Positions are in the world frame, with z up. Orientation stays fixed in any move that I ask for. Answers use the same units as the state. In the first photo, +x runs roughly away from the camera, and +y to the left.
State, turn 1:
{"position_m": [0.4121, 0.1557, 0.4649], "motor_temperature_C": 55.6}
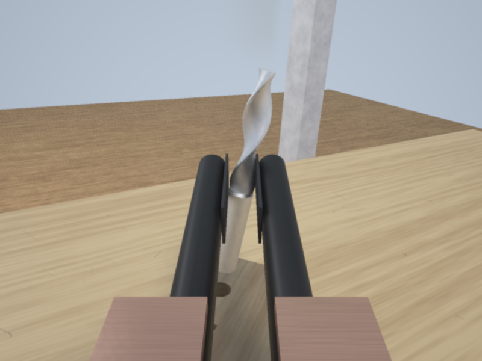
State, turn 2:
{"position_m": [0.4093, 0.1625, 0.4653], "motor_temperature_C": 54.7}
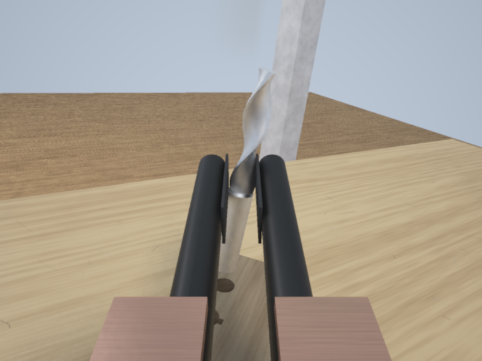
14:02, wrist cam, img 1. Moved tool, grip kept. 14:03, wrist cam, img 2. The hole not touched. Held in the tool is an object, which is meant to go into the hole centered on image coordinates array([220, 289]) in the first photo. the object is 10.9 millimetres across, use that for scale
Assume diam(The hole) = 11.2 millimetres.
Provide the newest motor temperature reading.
54.7 C
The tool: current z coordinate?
0.4653 m
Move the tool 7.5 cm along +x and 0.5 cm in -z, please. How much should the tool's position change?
[0.0750, 0.0000, -0.0050]
